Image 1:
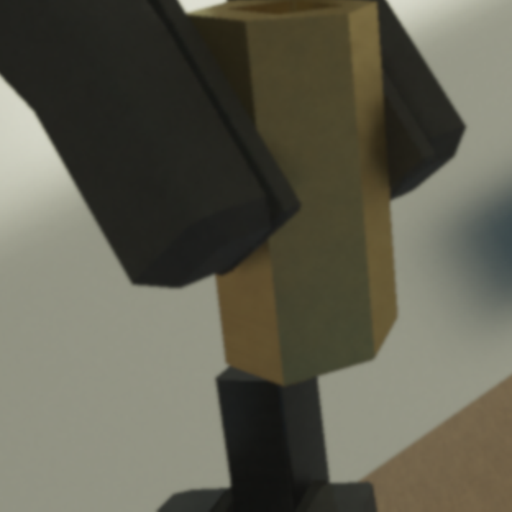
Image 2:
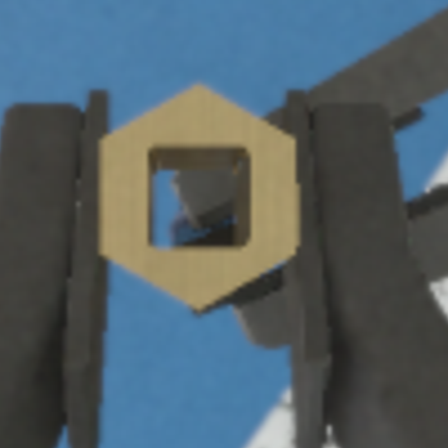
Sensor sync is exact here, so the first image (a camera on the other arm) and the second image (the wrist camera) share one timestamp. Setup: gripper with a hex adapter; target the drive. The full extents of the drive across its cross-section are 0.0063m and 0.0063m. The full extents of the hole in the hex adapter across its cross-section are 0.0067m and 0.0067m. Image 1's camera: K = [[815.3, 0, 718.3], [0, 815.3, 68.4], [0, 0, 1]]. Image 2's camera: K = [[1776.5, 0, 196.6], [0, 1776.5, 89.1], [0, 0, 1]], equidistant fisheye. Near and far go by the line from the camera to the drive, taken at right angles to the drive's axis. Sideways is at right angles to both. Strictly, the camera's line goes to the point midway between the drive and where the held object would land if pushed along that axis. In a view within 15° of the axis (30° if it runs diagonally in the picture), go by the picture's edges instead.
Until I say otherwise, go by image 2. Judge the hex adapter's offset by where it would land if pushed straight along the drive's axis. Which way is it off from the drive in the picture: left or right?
Left
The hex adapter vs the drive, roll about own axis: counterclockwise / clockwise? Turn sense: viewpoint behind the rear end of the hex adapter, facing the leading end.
Clockwise
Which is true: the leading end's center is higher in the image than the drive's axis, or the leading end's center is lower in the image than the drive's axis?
Higher
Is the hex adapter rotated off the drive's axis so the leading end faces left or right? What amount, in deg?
0°
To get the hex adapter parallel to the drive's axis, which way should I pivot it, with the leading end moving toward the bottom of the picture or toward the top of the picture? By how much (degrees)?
2° up
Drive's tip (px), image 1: (266, 361)
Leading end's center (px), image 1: (316, 342)
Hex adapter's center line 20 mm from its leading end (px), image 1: (298, 139)
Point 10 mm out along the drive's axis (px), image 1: (253, 264)
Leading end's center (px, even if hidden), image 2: (195, 209)
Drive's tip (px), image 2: (215, 270)
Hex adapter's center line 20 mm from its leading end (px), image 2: (197, 202)
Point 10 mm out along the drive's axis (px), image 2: (216, 276)
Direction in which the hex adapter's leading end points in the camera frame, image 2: [-0.01, 0.09, 1.00]
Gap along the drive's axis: 2 mm
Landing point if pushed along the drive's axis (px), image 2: (195, 209)
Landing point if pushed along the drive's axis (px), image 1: (319, 364)
